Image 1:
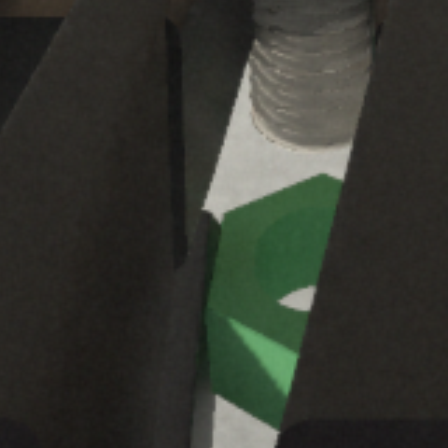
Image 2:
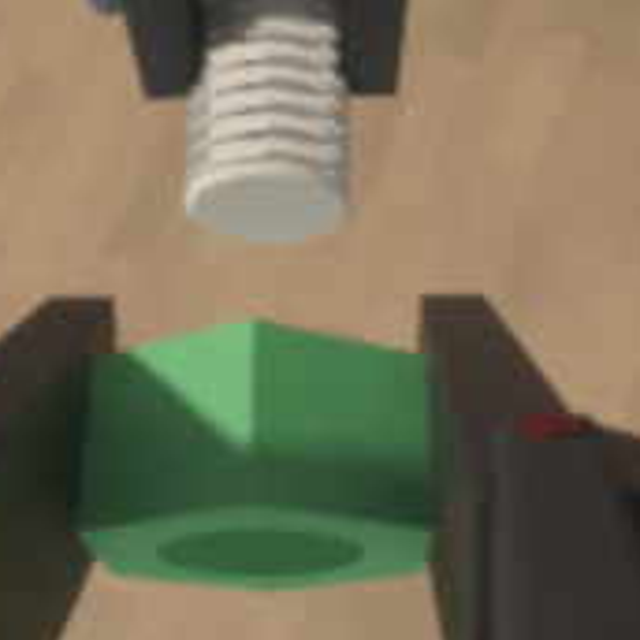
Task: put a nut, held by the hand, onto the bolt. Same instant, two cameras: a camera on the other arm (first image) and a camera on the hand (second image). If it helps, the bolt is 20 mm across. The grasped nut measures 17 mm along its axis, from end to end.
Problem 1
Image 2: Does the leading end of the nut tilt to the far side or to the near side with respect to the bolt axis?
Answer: Far side
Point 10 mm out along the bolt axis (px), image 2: (266, 291)
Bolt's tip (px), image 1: (315, 110)
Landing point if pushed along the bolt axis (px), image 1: (316, 136)
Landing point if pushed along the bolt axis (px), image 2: (268, 189)
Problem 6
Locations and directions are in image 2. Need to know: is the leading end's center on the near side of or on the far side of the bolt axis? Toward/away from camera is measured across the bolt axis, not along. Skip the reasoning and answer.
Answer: Near side
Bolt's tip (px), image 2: (268, 211)
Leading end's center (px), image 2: (263, 387)
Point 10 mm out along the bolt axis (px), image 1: (316, 163)
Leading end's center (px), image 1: (318, 255)
